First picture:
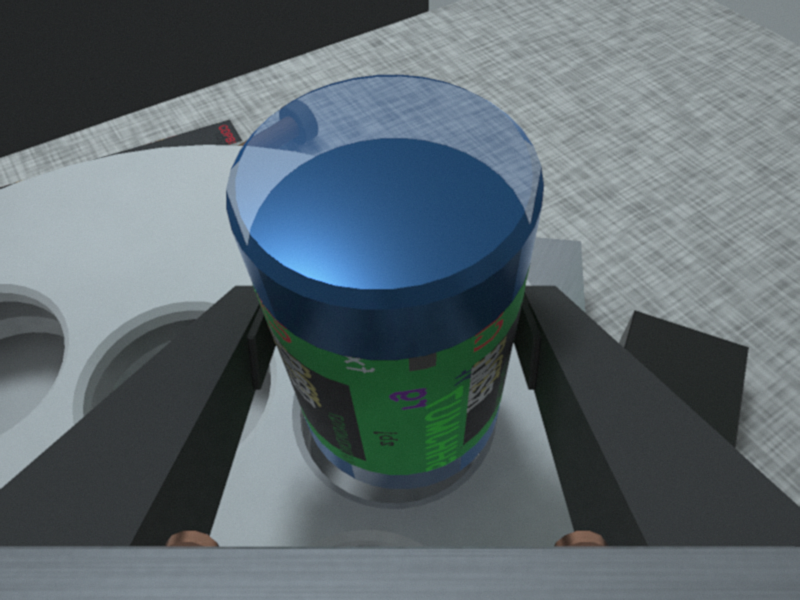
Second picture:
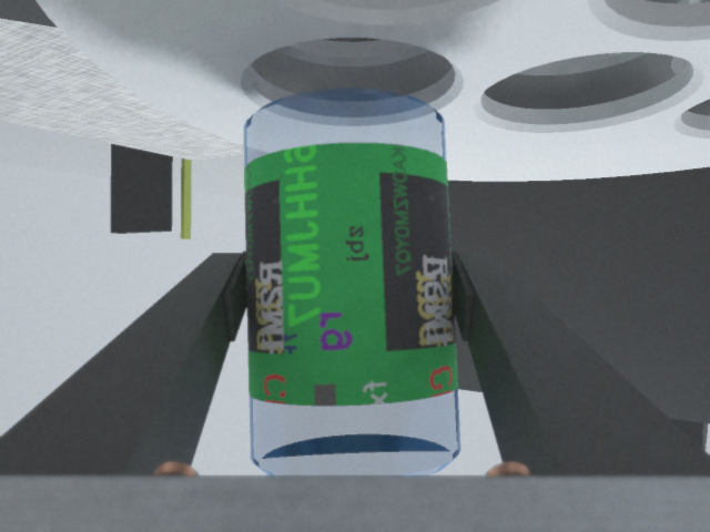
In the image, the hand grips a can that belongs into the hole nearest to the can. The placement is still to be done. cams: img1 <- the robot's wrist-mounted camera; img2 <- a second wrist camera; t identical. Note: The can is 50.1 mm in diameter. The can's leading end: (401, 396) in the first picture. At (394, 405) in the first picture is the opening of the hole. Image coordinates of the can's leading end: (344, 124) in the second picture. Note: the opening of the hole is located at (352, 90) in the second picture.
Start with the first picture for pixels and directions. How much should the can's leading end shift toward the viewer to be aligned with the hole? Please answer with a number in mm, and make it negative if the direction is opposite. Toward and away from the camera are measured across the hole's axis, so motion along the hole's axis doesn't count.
-1.7

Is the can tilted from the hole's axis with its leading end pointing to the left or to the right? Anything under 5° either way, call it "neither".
neither

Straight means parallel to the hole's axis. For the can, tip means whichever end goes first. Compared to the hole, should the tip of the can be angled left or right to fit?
Left.
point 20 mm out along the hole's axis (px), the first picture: (393, 371)
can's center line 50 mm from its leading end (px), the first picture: (392, 286)
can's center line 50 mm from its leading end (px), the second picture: (351, 323)
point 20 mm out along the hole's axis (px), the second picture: (352, 167)
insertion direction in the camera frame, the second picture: [0.00, -1.00, 0.07]
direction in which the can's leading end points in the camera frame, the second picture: [-0.04, -1.00, 0.07]
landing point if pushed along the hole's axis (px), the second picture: (344, 88)
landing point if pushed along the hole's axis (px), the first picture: (401, 411)
